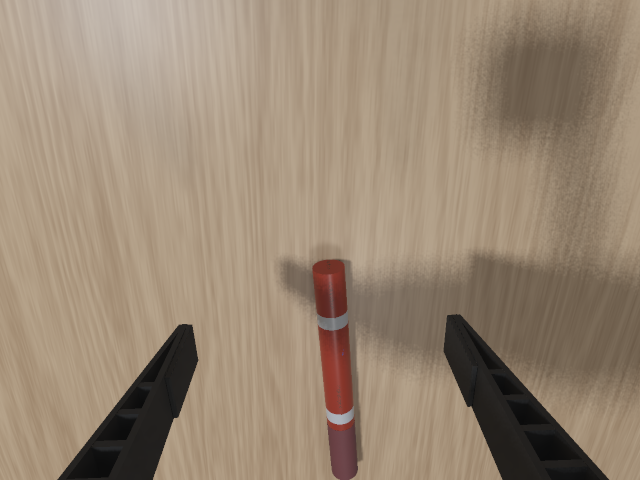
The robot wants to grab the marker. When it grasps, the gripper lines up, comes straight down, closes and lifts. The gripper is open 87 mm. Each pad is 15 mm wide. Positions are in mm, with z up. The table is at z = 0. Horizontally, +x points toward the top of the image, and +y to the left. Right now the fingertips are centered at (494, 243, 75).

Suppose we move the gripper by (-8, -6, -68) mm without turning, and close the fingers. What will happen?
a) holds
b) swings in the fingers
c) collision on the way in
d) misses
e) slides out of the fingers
a

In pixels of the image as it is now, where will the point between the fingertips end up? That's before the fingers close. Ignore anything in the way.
(329, 268)
